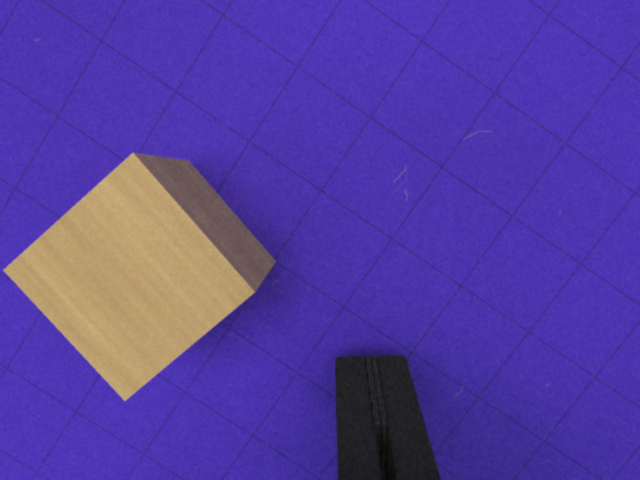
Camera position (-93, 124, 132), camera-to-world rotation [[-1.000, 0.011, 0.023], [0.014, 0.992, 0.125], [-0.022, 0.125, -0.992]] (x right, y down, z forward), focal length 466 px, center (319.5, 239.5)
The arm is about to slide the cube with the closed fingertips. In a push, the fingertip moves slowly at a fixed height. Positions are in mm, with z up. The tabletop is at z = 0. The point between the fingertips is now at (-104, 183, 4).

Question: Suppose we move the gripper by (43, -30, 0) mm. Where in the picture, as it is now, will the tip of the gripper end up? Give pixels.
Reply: (216, 286)

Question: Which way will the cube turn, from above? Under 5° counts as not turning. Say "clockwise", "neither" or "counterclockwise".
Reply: neither

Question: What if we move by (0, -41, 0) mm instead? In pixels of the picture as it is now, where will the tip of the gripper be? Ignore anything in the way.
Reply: (370, 244)
